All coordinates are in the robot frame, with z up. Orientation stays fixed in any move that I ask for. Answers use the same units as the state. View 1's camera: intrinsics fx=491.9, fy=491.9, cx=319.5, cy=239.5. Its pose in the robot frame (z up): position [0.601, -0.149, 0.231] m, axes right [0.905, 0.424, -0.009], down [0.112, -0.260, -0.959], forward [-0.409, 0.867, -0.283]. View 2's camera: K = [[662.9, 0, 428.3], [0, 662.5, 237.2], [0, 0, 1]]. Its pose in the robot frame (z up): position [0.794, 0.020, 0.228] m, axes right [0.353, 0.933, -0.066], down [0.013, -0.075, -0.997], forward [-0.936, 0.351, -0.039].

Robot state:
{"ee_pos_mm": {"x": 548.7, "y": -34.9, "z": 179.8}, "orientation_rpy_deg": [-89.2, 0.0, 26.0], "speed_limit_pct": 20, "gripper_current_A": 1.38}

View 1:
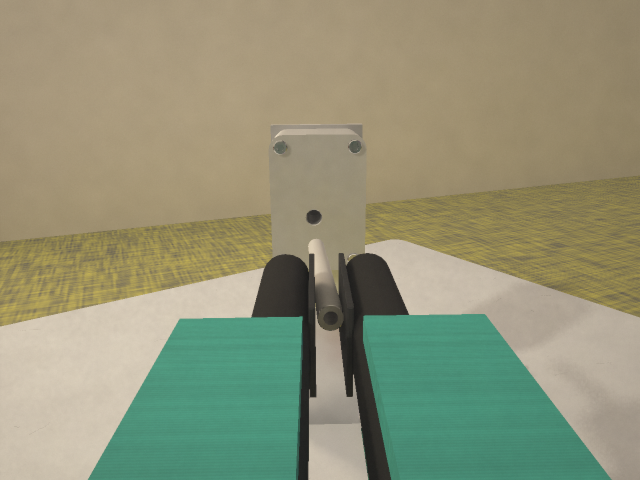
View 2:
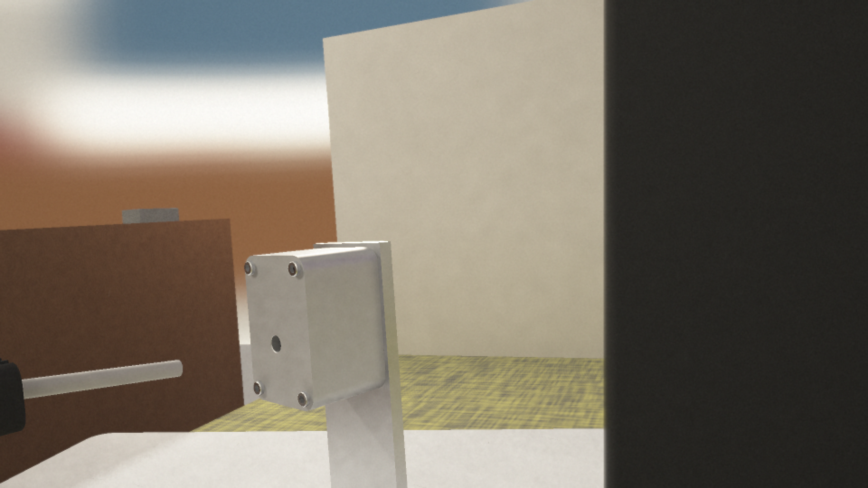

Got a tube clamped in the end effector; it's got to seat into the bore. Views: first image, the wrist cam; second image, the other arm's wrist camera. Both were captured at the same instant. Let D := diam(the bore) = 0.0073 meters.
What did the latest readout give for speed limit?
20%

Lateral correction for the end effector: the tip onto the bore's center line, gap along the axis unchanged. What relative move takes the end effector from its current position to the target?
{"x": -0.6, "y": -0.3, "z": 0.8}
